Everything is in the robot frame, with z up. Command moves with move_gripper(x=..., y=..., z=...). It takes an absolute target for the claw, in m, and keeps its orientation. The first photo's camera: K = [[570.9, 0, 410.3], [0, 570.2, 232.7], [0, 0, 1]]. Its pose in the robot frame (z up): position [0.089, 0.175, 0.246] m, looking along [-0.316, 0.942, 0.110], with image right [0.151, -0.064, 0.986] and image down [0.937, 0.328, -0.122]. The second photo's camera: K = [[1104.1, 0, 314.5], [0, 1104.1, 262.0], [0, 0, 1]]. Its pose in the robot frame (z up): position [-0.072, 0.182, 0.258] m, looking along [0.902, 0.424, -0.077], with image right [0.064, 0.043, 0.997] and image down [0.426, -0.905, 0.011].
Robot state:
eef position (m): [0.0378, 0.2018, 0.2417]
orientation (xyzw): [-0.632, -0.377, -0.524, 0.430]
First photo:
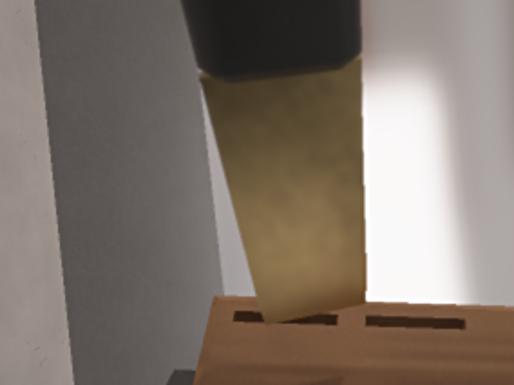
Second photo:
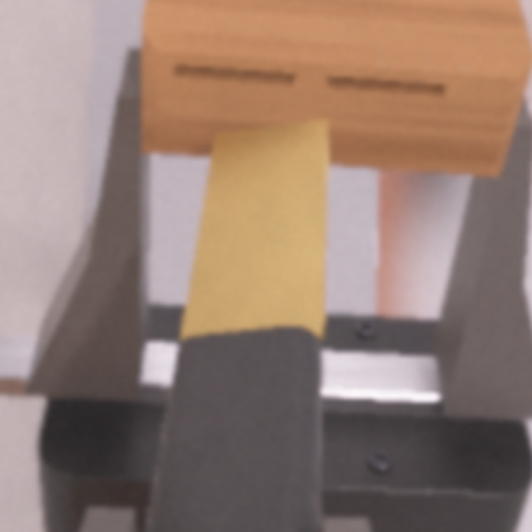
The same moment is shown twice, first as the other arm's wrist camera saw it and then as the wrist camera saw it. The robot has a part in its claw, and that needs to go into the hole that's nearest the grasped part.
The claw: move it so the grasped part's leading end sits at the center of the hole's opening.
move_gripper(x=0.0362, y=0.2102, z=0.2356)
